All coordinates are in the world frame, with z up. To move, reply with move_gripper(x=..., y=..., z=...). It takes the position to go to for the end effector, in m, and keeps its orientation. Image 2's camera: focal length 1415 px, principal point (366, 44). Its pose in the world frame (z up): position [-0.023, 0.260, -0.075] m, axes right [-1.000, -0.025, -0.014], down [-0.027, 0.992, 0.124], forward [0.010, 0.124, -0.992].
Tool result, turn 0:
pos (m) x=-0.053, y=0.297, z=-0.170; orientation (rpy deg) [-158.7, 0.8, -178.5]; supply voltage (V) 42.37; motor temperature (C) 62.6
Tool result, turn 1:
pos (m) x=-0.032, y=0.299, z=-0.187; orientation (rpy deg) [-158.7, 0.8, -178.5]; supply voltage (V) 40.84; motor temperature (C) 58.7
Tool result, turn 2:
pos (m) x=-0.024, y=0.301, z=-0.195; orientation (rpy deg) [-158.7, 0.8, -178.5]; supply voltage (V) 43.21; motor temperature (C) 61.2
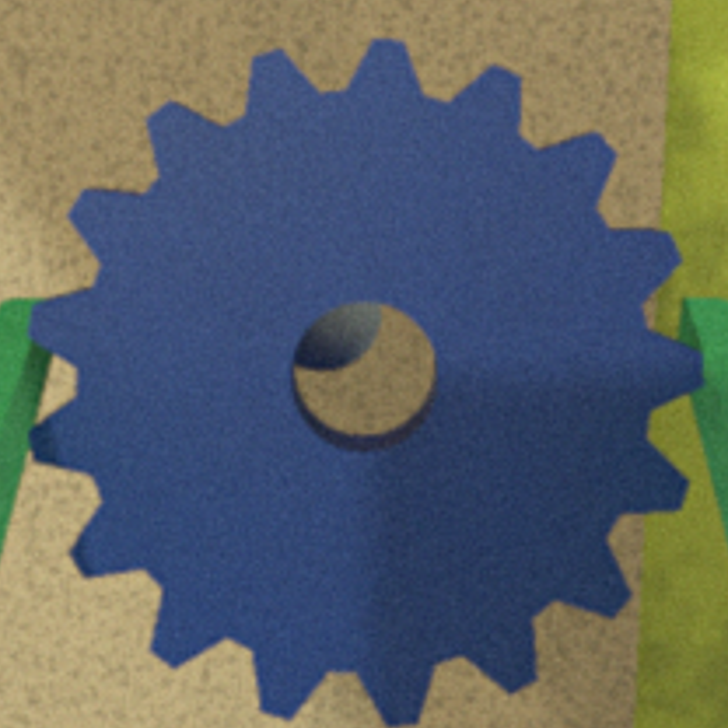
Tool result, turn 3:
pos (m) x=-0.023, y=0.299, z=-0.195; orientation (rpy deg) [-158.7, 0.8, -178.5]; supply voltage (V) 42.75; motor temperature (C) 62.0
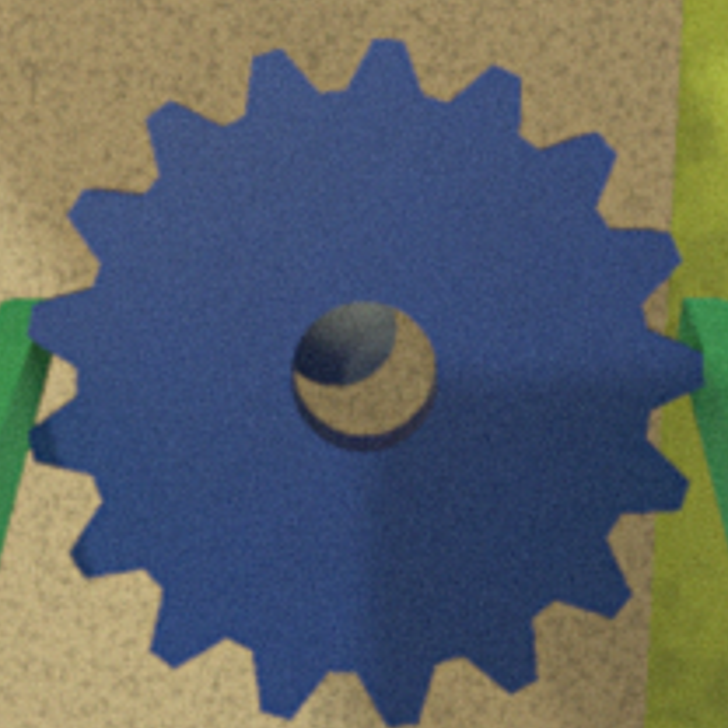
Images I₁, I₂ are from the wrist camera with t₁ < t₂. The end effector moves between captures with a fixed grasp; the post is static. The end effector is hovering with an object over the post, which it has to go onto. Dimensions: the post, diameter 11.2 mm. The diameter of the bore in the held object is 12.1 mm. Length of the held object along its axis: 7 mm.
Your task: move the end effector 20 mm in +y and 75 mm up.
move_gripper(x=-0.023, y=0.319, z=-0.120)

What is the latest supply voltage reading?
42.75 V

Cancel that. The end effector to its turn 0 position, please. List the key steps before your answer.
Now at x=-0.023, y=0.299, z=-0.195
Move by x=-0.030, y=-0.002, z=0.025
x: -0.023 - 0.030 = -0.053
y: 0.299 - 0.002 = 0.297
z: -0.195 + 0.025 = -0.170
So: move_gripper(x=-0.053, y=0.297, z=-0.170)
